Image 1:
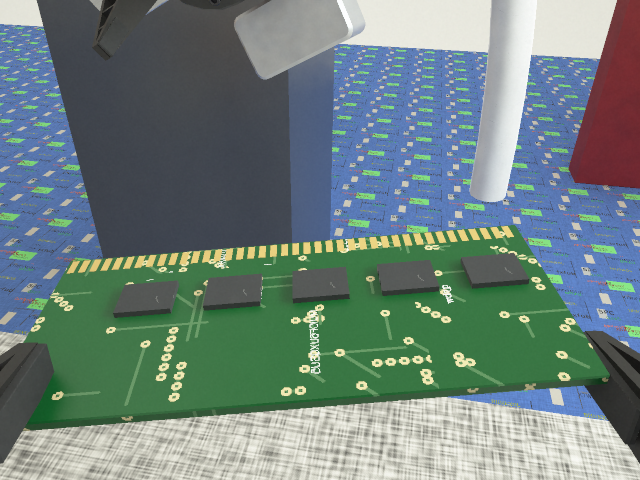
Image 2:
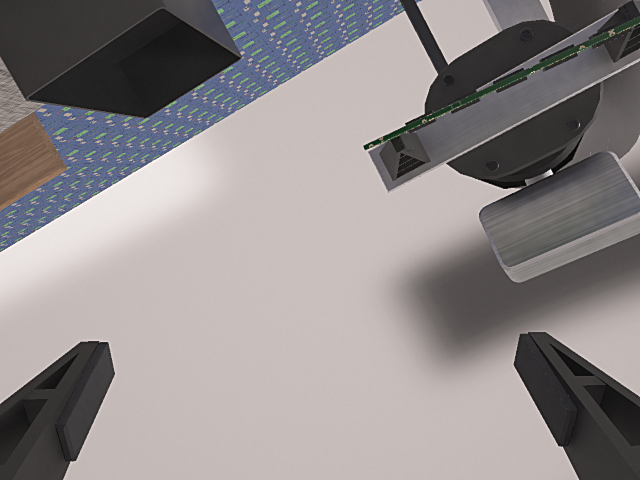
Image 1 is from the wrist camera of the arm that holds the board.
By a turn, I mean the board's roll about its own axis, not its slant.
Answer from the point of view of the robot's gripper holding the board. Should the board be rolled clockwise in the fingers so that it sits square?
Yes

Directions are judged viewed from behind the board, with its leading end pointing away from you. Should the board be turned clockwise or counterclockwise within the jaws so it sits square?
Clockwise

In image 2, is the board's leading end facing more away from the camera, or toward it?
Toward
